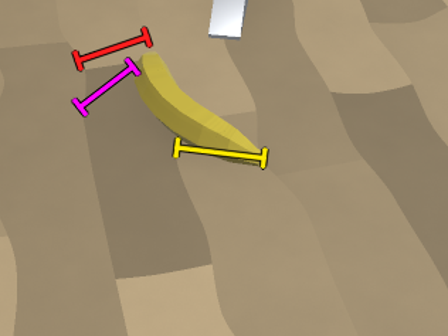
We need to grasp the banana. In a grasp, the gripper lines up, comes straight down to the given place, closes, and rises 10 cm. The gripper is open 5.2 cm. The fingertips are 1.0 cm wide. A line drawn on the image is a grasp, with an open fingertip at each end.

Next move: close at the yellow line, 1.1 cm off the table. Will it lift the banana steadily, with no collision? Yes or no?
No
